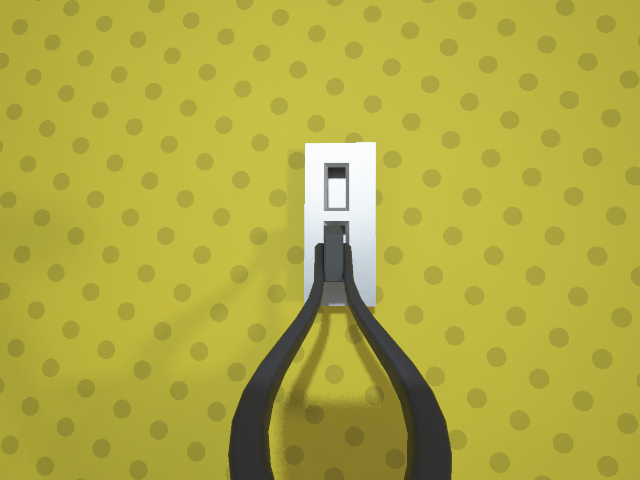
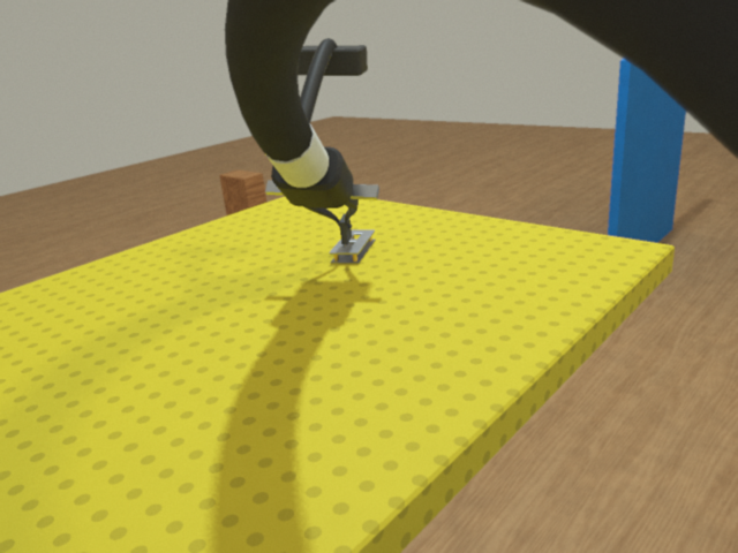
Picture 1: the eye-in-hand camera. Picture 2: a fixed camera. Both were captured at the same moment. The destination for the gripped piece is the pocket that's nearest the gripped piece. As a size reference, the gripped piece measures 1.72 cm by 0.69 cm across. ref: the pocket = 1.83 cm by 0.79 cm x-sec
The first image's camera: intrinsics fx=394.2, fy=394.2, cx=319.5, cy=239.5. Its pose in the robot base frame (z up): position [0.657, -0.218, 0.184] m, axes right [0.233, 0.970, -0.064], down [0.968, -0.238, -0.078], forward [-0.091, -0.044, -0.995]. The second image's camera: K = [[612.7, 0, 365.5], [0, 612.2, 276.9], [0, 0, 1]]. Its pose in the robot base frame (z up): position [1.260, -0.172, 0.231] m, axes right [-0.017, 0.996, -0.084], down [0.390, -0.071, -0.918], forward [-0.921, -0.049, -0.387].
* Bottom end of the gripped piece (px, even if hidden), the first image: (331, 245)
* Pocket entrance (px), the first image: (336, 245)
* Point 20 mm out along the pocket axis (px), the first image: (335, 242)
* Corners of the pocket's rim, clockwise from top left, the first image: (327, 225), (345, 225), (345, 266), (327, 266)
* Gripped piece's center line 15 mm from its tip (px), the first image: (332, 251)
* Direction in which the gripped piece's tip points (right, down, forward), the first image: [0.00, -0.16, 0.99]
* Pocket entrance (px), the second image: (349, 244)
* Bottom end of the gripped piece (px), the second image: (346, 240)
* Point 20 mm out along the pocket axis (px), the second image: (347, 226)
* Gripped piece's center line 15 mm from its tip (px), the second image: (345, 228)
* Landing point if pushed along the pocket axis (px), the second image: (347, 244)
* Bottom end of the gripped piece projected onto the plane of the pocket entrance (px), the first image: (331, 245)
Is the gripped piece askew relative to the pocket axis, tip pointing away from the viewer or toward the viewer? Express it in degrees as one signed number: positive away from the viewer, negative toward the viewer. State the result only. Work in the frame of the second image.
14
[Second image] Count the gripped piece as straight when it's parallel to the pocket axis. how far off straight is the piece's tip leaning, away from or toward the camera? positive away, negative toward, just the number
+14°
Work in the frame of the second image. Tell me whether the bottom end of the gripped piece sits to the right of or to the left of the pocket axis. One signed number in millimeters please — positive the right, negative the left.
-2
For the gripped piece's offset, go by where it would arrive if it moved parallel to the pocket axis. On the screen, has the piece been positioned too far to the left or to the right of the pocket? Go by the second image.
It has been positioned too far to the left.
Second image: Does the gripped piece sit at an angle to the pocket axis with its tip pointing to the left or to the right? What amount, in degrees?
1° right
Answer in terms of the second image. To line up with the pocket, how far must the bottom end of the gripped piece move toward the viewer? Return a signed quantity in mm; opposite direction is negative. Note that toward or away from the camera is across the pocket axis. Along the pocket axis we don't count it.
1
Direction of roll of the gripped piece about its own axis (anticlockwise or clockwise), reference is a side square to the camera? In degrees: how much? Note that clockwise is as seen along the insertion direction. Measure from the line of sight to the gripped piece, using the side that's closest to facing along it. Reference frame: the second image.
Can't tell exactly from this view: somewhere between 34° clockwise and 0°. A closer look or another angle would help.
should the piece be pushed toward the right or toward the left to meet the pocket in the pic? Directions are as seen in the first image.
toward the right
